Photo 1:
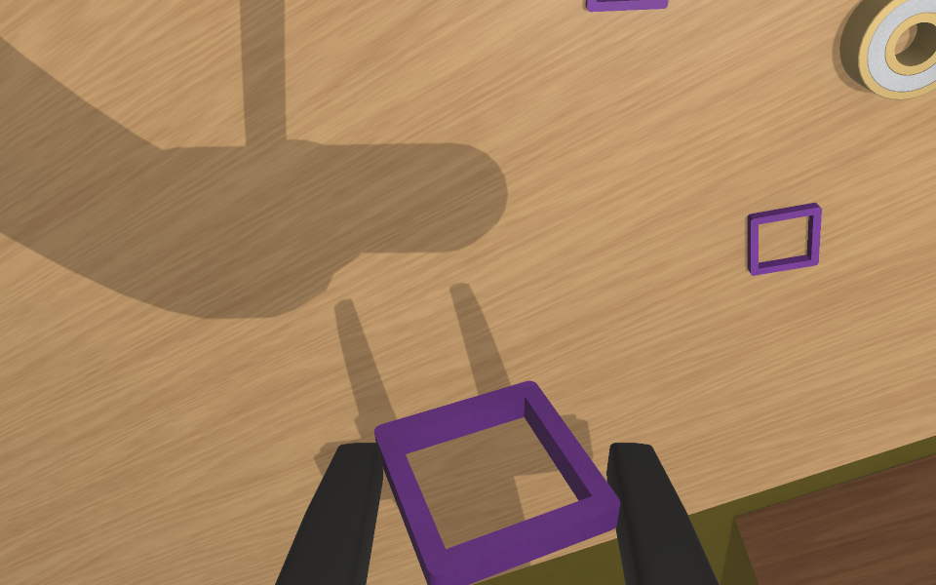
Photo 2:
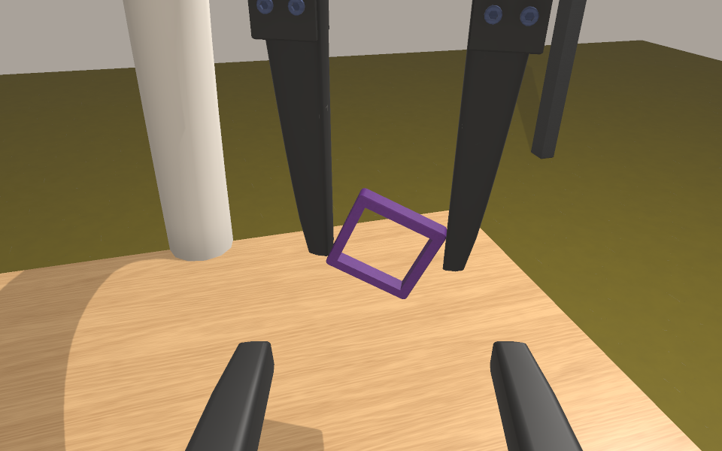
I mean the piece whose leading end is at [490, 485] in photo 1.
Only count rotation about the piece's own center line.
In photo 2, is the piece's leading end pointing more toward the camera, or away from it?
Toward
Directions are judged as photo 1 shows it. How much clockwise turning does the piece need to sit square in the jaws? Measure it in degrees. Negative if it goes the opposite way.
23
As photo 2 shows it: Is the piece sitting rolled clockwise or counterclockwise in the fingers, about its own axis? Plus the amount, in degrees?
Clockwise, 23 degrees
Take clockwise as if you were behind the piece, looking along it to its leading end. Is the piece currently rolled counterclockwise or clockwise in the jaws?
Counterclockwise
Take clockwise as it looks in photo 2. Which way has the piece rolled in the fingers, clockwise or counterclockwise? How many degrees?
Clockwise, 23 degrees
